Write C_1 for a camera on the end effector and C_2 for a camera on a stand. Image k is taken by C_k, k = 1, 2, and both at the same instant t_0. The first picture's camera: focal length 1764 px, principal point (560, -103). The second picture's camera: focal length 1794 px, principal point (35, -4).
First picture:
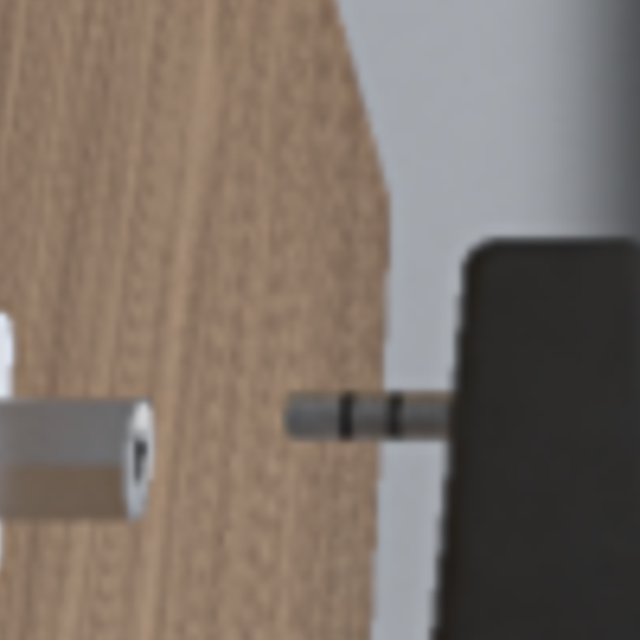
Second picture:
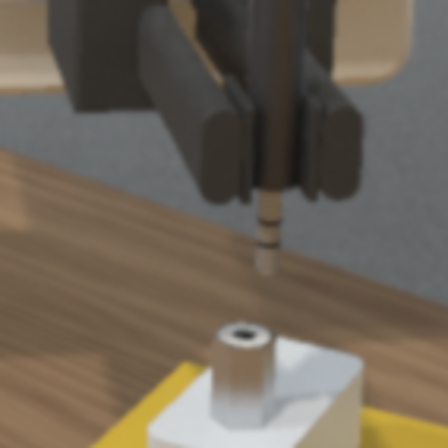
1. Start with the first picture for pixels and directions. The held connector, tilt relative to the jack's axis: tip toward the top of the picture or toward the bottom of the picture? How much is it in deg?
0.0 degrees
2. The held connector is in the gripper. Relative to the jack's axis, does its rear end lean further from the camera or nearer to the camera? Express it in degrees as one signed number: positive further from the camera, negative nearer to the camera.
0.0
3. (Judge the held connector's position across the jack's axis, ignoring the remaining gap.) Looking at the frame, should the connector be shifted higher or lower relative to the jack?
Lower
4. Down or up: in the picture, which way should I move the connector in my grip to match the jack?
down
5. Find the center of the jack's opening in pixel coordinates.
(139, 456)
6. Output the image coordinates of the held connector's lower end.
(285, 416)
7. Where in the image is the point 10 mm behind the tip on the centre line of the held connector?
(421, 416)
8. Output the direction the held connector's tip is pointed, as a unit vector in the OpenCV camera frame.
[-1.00, 0.00, 0.00]
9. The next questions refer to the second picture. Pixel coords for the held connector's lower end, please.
(267, 270)
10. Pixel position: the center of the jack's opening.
(244, 335)
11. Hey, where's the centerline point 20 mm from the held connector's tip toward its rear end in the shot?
(272, 143)
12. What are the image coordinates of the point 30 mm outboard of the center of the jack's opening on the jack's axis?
(251, 146)
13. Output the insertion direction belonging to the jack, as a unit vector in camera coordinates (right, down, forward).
[0.00, 0.97, 0.25]
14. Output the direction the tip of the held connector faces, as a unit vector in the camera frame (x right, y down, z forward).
[0.00, 0.97, 0.25]
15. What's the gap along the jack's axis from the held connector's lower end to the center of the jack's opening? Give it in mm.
10.8 mm
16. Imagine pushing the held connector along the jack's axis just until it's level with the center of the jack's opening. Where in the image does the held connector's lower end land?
(265, 337)
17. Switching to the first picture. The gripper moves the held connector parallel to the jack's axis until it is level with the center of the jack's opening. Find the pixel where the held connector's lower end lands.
(138, 416)
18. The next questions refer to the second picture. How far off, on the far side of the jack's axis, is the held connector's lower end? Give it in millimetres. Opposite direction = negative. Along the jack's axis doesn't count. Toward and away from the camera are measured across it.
-0.4
